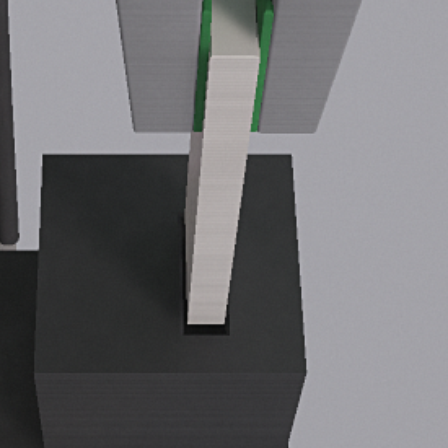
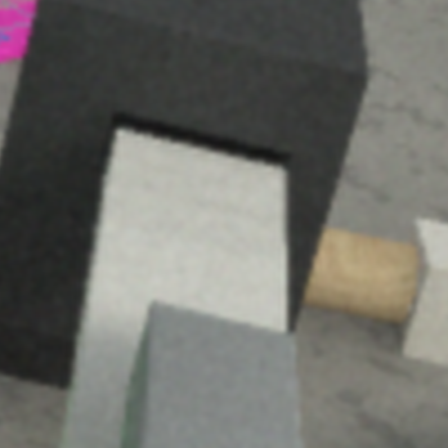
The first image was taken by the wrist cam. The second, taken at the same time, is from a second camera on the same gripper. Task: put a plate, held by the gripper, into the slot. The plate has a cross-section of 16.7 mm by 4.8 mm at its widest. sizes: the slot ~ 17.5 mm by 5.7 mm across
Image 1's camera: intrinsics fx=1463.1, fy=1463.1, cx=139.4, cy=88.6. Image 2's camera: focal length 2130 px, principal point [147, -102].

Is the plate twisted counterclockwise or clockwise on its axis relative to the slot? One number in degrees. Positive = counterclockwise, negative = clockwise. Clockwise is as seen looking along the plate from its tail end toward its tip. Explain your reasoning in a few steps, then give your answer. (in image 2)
Across its tip, its midline runs from [112, 150] to [277, 190]
Matched to the slot, that would run from [112, 150] to [277, 190]
So it's rolled about 0°
So: 0
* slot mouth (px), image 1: [203, 272]
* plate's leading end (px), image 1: [204, 267]
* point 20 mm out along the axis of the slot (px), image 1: [210, 201]
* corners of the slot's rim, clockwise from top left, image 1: [181, 215], [222, 215], [226, 332], [183, 332]
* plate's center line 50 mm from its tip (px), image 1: [225, 56]
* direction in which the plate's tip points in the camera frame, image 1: [-0.01, 0.55, 0.84]
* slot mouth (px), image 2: [193, 161]
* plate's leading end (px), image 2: [195, 170]
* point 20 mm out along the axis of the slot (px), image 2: [186, 255]
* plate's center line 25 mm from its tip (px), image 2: [186, 292]
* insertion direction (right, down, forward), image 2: [0.05, -0.30, 0.95]
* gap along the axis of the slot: 2.0 mm
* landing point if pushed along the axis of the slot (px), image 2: [195, 161]
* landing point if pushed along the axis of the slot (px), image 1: [203, 274]
